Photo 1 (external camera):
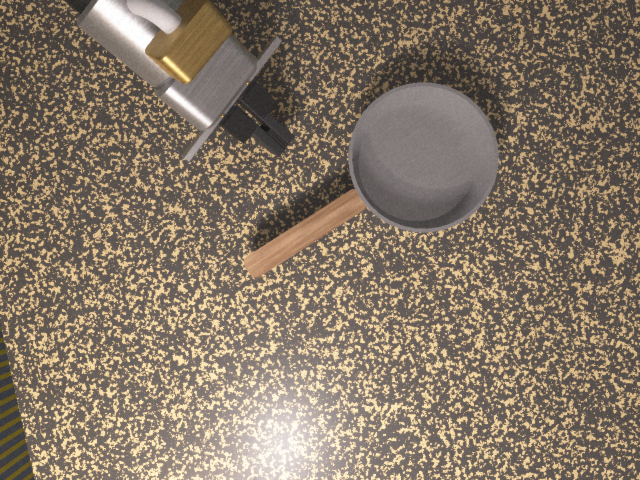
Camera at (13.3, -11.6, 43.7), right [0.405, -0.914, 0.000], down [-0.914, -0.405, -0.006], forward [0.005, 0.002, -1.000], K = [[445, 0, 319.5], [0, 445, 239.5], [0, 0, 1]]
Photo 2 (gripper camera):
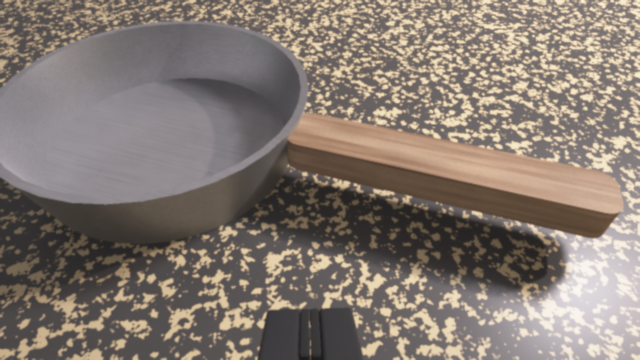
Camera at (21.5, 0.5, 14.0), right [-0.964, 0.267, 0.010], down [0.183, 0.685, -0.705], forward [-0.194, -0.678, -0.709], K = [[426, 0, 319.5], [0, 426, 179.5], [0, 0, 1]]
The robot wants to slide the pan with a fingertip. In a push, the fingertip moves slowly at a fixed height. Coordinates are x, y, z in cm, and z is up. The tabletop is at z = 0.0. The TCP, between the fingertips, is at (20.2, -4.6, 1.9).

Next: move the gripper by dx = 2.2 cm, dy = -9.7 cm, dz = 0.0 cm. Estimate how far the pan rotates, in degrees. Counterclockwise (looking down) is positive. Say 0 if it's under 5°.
0

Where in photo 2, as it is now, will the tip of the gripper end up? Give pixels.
(205, 146)

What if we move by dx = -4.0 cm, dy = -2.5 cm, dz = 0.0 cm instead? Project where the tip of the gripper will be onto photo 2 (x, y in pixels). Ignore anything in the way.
(403, 248)

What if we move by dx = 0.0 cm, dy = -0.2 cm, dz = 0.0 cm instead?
(310, 340)

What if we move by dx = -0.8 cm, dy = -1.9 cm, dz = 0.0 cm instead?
(318, 283)

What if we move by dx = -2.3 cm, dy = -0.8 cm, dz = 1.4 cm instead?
(379, 279)
